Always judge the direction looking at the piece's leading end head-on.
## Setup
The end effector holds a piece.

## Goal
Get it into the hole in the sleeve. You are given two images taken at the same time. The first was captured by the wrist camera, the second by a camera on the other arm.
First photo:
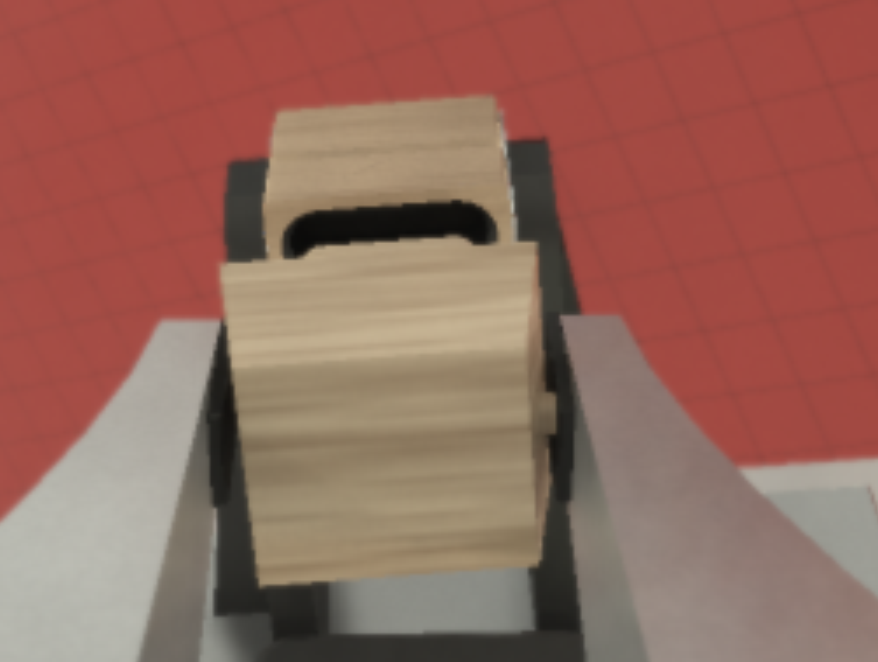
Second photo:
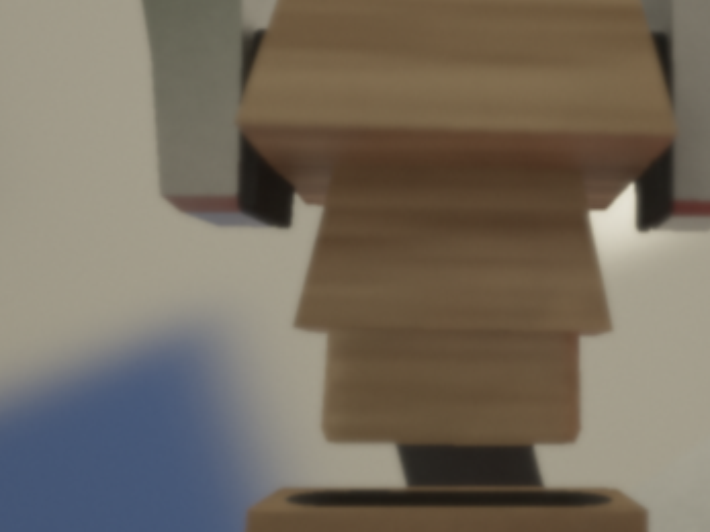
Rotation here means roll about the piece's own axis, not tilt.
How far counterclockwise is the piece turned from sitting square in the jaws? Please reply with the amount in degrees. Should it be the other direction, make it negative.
-4
